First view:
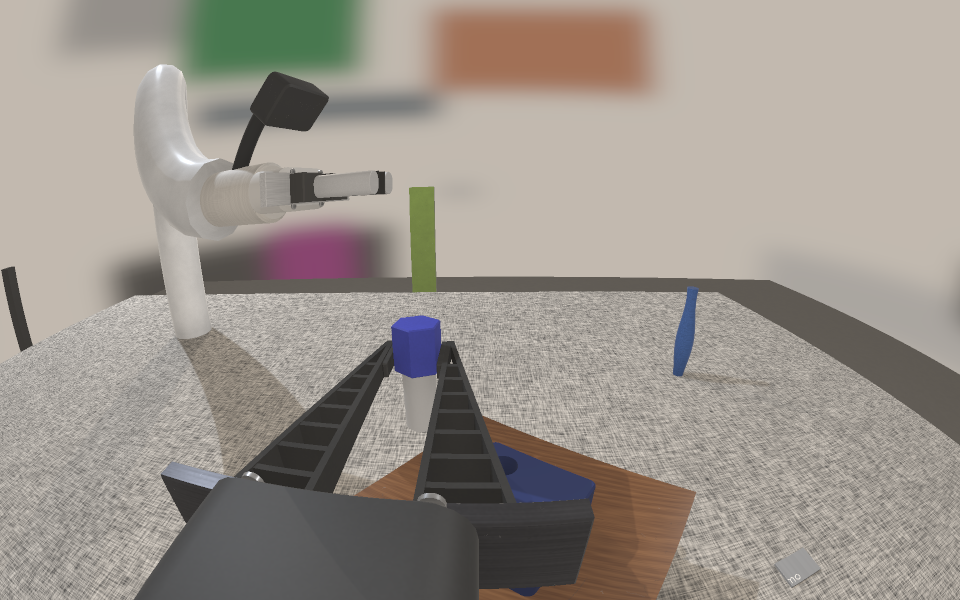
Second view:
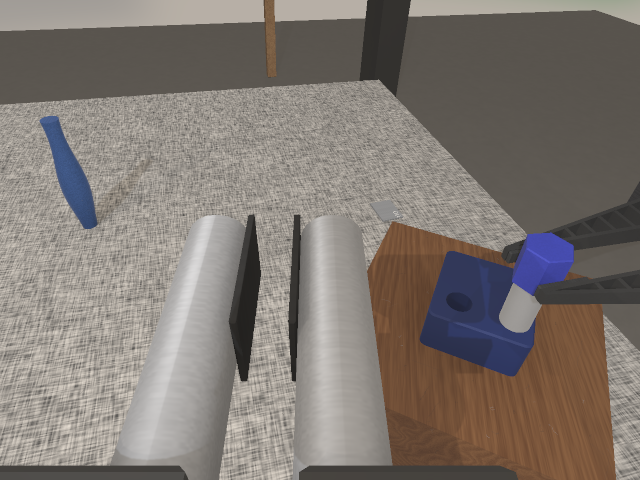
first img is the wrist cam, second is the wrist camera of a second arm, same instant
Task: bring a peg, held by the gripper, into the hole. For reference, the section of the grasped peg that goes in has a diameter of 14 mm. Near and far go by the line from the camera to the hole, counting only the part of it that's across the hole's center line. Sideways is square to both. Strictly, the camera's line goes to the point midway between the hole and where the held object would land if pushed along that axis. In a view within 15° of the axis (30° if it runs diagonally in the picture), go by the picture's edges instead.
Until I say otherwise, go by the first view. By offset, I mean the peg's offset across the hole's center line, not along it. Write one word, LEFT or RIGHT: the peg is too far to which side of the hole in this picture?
LEFT

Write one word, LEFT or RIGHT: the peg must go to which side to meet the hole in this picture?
RIGHT
